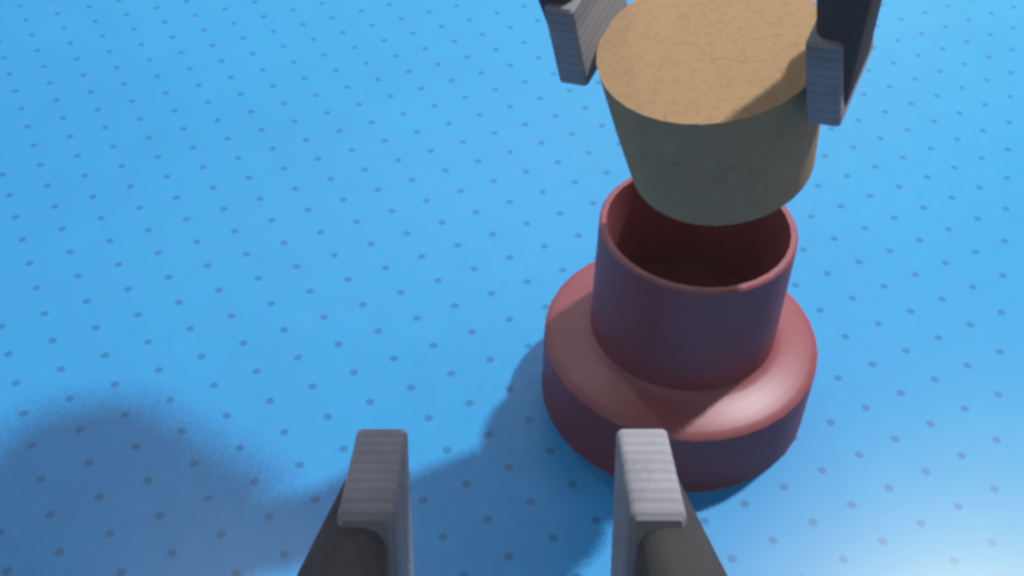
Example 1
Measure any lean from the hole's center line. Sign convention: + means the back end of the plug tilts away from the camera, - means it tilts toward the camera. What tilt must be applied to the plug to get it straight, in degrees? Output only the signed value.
+9
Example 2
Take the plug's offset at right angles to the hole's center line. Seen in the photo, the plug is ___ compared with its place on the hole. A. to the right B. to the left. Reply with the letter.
A
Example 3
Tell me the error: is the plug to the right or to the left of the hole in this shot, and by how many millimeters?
To the right, 2.1 millimeters
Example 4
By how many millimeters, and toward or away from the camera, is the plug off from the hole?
5.4 mm toward the camera.
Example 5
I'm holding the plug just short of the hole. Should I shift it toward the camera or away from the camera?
I should shift it away from the camera.
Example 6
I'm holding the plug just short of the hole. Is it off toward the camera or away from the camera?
It's off toward the camera.
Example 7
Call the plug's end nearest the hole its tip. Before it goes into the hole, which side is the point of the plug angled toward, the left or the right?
It's angled toward the right.
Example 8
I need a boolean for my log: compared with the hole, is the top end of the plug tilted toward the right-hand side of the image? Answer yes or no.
no
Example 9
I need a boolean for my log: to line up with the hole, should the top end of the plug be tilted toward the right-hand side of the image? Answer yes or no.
yes
